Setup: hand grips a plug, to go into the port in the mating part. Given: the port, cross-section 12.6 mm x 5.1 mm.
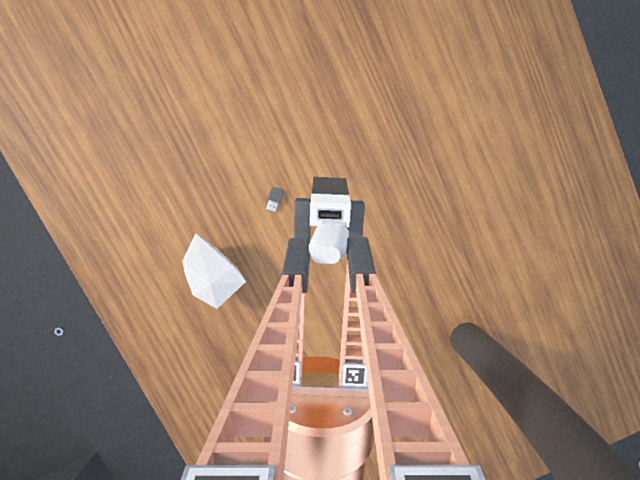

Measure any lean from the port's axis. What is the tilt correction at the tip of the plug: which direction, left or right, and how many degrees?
Left, 6°
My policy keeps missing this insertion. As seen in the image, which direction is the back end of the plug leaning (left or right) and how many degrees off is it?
Left, 6 degrees
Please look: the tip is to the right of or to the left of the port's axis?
Right
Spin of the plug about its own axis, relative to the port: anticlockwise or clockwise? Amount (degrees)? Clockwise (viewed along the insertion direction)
4 degrees anticlockwise
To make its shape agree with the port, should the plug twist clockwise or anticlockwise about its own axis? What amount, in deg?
4 degrees clockwise
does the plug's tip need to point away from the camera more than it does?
no
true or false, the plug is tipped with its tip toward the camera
false
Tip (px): (334, 225)
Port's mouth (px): (330, 214)
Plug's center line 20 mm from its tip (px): (330, 238)
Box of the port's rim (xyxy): [317, 209, 342, 219]
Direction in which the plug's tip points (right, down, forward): [0.12, -0.33, 0.93]
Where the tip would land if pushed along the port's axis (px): (333, 216)
